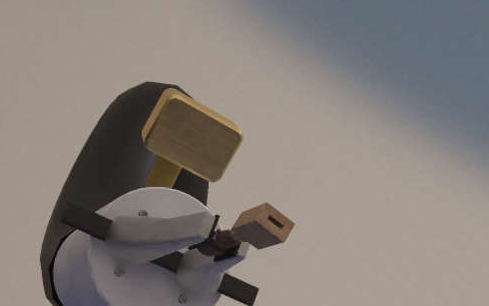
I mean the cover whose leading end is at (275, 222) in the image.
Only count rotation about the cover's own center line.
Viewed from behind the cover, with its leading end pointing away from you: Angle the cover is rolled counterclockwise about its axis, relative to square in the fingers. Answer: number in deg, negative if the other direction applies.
+10.6
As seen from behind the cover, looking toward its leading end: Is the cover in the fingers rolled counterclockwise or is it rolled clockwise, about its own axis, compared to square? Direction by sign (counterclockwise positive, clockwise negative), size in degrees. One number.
+10.6
